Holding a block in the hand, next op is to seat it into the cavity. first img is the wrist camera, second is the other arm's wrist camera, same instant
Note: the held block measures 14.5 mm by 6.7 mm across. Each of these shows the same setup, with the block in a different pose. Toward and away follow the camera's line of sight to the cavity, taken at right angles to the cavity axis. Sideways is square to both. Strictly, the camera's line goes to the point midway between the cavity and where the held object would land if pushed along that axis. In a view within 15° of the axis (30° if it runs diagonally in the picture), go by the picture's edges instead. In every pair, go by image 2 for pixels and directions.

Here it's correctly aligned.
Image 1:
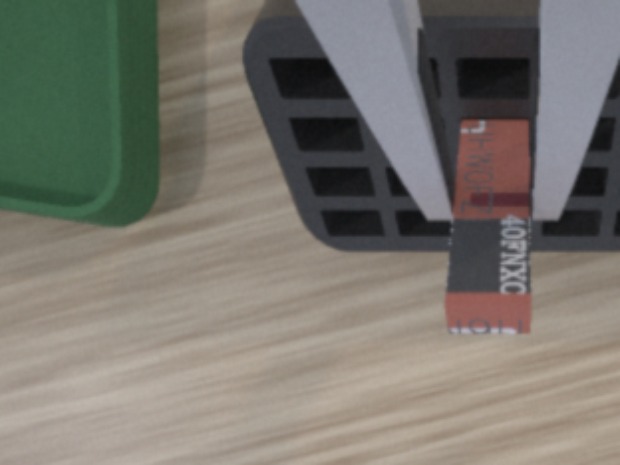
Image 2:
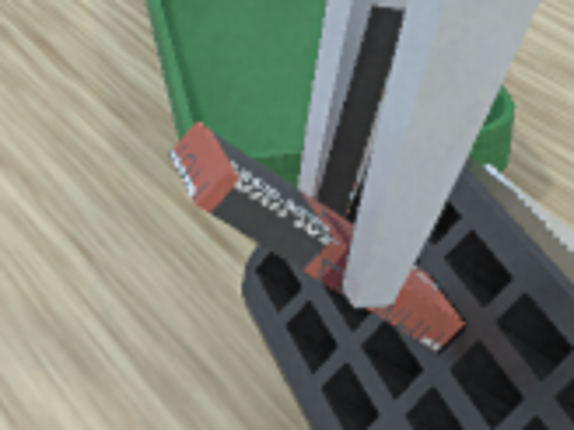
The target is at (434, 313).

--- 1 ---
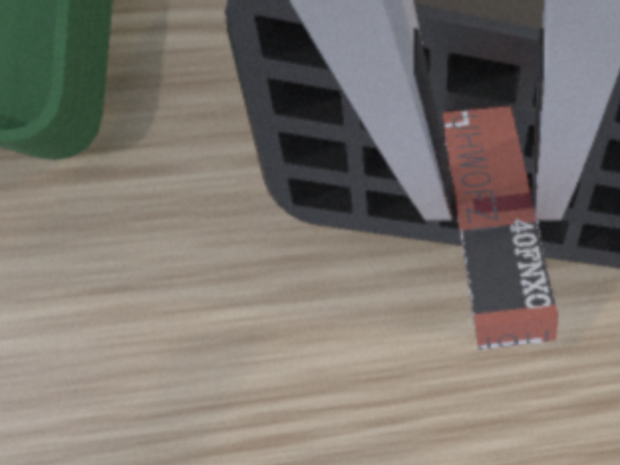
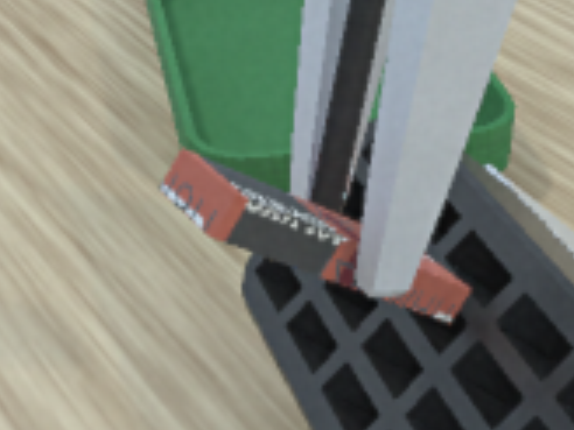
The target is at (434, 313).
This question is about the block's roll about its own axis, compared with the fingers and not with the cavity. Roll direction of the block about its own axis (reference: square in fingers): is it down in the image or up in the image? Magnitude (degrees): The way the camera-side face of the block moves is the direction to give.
0.5° down
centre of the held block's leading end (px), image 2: (432, 284)
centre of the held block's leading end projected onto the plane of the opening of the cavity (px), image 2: (449, 295)
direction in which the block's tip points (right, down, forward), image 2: [0.64, 0.27, 0.72]
